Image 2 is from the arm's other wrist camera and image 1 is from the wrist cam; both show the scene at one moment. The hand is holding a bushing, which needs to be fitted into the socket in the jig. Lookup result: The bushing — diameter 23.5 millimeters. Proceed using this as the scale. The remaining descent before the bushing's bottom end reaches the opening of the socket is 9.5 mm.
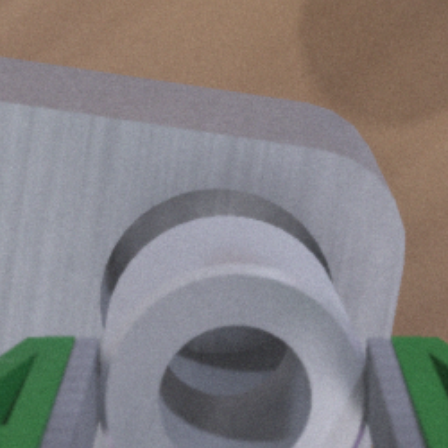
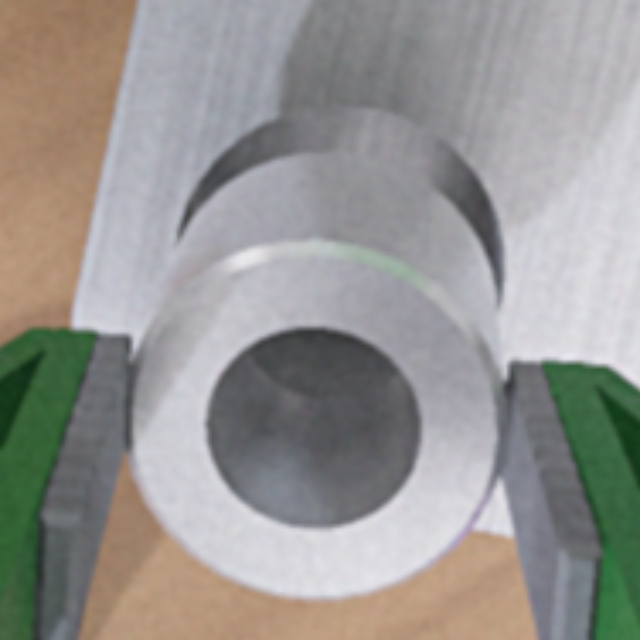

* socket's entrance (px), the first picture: (217, 302)
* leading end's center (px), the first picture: (224, 331)
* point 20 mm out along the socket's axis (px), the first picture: (214, 373)
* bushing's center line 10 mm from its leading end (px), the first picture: (229, 364)
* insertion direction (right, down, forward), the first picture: [0.00, -0.17, 0.99]
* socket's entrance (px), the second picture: (339, 267)
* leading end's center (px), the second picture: (329, 312)
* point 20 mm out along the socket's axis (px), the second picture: (343, 362)
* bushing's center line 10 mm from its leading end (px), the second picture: (321, 368)
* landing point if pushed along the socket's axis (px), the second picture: (328, 270)
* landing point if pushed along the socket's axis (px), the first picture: (224, 300)
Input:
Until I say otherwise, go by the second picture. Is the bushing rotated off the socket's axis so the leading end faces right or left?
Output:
right
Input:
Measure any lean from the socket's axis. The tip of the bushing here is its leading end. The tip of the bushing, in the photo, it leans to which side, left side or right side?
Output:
right
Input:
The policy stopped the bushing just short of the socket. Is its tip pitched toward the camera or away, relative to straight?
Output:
Its tip is pitched toward the camera.
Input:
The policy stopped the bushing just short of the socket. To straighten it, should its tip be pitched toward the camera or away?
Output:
Its tip should be pitched away from the camera.
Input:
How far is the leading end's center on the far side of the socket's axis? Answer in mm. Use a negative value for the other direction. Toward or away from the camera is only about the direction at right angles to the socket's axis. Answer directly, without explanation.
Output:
0.2
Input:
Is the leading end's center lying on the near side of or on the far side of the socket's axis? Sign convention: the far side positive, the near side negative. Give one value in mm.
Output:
0.2
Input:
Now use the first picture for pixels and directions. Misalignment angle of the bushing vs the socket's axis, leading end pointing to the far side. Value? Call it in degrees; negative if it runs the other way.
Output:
2
